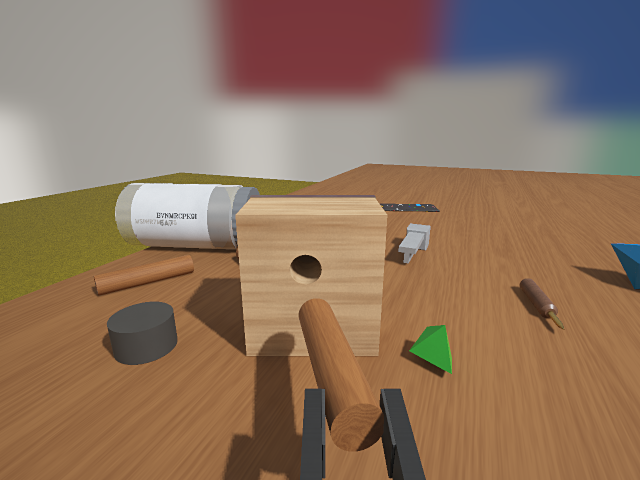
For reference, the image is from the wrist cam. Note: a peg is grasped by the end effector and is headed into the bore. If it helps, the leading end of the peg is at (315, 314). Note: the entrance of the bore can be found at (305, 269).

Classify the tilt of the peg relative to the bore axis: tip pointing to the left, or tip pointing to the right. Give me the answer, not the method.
left
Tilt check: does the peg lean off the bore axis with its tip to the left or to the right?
left
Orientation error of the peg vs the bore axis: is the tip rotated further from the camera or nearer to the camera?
further
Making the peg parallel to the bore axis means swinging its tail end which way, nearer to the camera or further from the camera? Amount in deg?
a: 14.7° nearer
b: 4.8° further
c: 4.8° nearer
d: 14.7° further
b
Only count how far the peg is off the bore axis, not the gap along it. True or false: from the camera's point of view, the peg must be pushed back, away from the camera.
False
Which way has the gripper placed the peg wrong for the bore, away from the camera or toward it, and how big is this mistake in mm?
Away from the camera, 12.9 mm.
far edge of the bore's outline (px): (304, 284)
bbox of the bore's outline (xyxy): [289, 254, 321, 284]
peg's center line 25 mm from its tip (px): (326, 342)
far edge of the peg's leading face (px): (314, 329)
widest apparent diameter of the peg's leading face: 34 px
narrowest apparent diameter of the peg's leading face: 30 px
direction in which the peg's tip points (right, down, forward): [-0.18, -0.25, 0.95]
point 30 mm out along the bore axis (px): (302, 298)
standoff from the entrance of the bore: 20.0 mm
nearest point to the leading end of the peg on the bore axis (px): (304, 287)
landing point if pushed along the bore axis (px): (315, 293)
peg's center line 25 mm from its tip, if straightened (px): (314, 347)
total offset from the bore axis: 14.1 mm
